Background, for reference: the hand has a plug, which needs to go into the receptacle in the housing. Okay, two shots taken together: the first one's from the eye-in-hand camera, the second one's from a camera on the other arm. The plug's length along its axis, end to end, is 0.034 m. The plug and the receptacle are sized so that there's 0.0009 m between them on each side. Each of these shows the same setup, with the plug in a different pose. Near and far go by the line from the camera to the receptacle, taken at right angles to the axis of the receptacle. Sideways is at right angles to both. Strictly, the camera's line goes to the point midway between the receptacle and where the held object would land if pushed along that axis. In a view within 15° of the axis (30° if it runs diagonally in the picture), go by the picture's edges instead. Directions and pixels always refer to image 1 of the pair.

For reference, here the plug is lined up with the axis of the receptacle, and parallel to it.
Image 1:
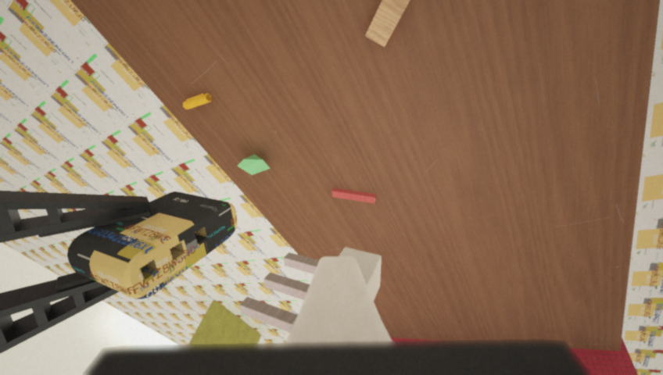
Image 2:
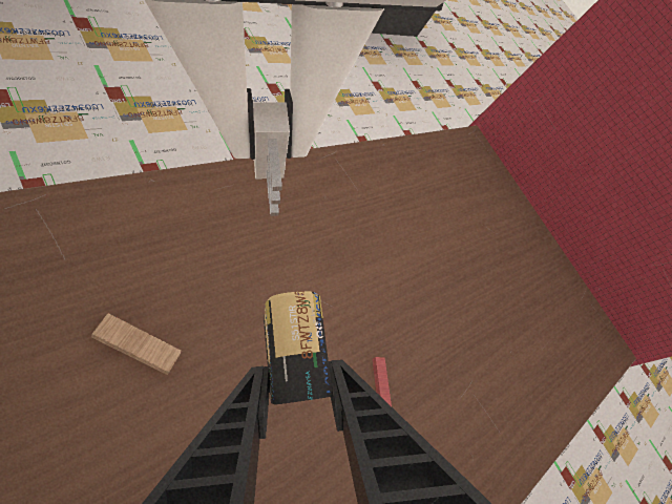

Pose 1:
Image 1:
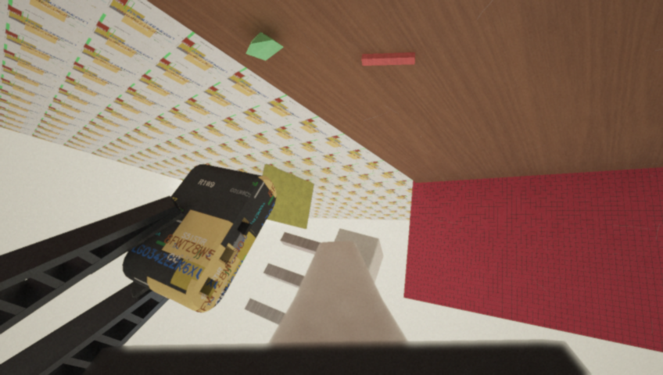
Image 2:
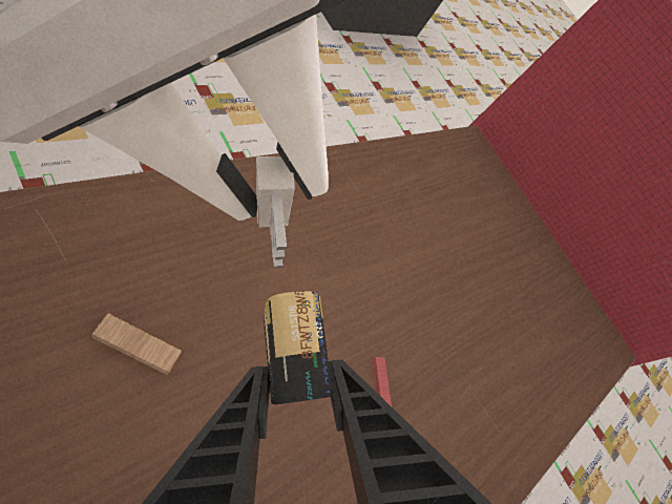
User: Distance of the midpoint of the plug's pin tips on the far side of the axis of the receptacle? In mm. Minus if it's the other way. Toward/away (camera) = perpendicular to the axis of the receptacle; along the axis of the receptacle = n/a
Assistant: -1

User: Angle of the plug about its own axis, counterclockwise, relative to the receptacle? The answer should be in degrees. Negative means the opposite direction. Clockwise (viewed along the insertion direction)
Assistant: 0

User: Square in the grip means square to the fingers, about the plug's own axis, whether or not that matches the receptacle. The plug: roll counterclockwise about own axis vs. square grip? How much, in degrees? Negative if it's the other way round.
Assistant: 32

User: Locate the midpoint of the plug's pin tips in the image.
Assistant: [267, 269]

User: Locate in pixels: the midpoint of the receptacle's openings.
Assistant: [228, 255]

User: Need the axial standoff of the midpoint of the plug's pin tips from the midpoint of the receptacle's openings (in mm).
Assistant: 18 mm

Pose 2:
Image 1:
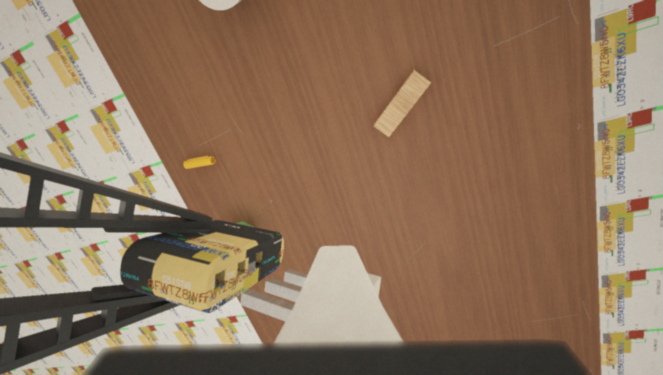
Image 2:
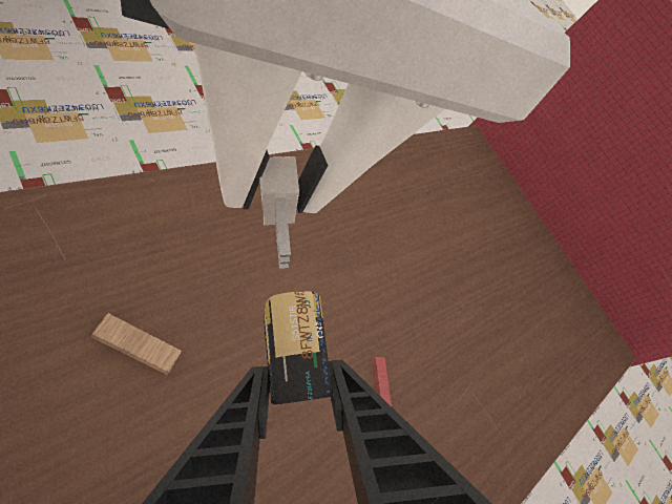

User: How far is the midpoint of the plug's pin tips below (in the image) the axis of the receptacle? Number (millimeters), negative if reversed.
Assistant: 3

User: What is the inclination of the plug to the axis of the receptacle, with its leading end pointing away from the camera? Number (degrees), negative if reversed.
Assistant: 5

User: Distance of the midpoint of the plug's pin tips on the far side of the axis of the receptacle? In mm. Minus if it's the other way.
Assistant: -5

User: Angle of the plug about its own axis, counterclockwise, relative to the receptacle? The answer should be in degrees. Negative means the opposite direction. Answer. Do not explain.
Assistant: -3

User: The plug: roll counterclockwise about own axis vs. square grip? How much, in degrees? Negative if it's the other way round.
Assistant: -23

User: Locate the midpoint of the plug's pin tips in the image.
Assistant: [268, 284]

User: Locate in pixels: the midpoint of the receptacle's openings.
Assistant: [242, 268]

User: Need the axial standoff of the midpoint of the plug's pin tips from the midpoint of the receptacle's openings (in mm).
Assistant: 14 mm

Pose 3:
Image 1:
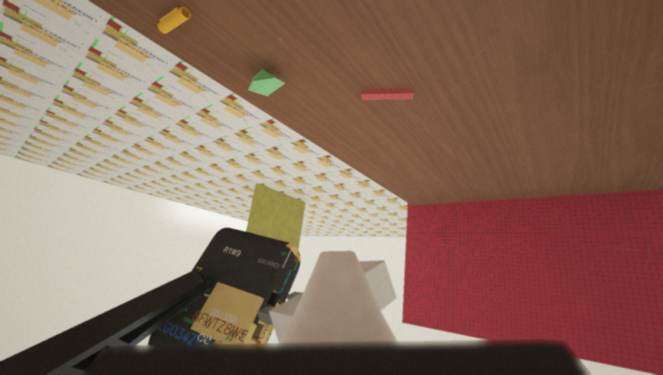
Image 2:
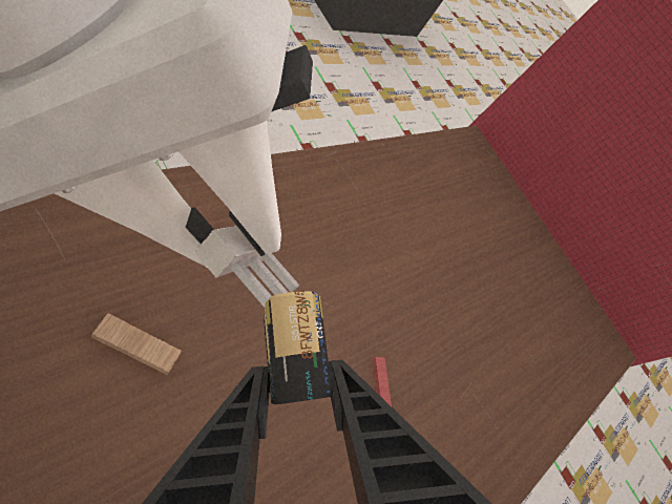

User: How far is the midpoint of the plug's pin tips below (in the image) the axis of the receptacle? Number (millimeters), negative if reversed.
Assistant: -14

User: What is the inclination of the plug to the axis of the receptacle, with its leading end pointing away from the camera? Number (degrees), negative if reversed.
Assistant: 35

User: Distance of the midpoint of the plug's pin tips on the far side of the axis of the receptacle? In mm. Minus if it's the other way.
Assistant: 2

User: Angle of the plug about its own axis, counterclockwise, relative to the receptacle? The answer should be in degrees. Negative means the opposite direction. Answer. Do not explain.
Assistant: -40

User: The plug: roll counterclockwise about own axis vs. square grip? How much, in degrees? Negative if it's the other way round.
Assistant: -6

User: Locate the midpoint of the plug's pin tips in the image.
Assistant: [291, 298]

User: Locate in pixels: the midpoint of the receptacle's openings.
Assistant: [259, 331]

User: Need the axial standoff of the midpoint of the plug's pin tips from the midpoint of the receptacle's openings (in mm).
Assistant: 6 mm
